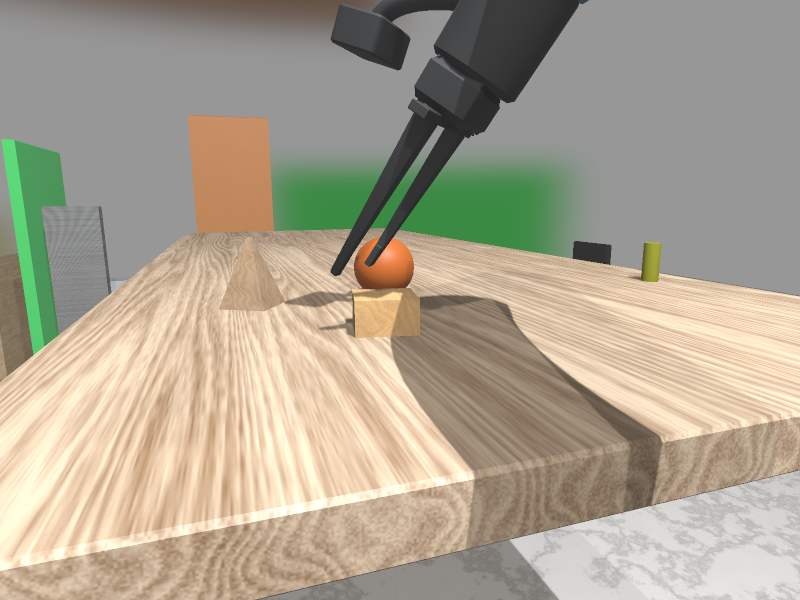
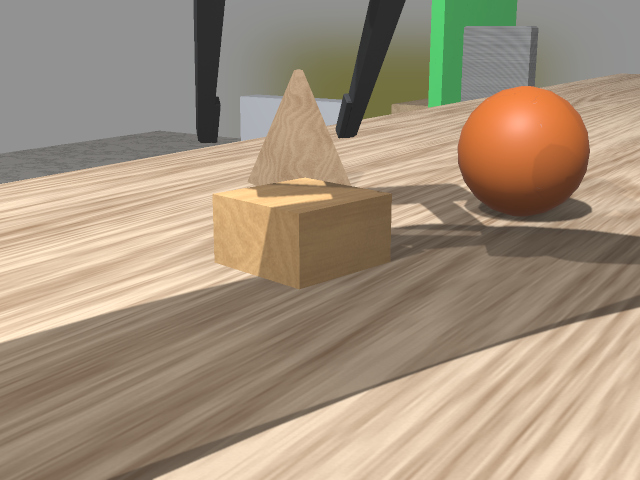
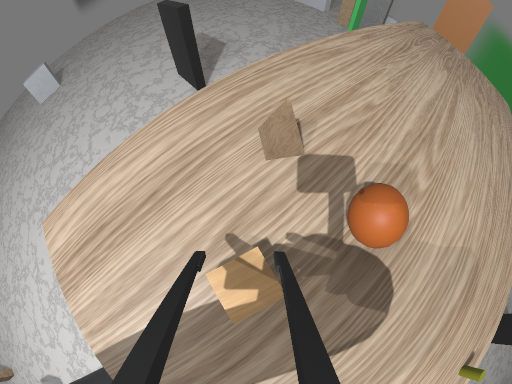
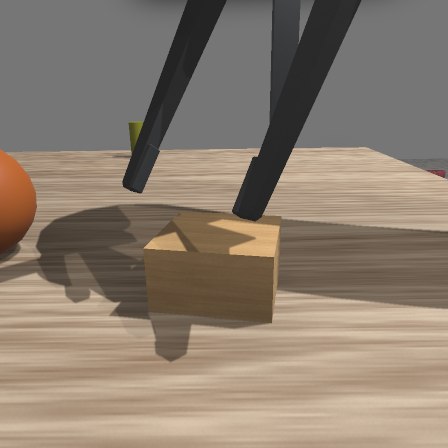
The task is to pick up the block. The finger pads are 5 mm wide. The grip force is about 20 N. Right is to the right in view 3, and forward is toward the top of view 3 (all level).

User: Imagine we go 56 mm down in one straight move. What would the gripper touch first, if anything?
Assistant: The block
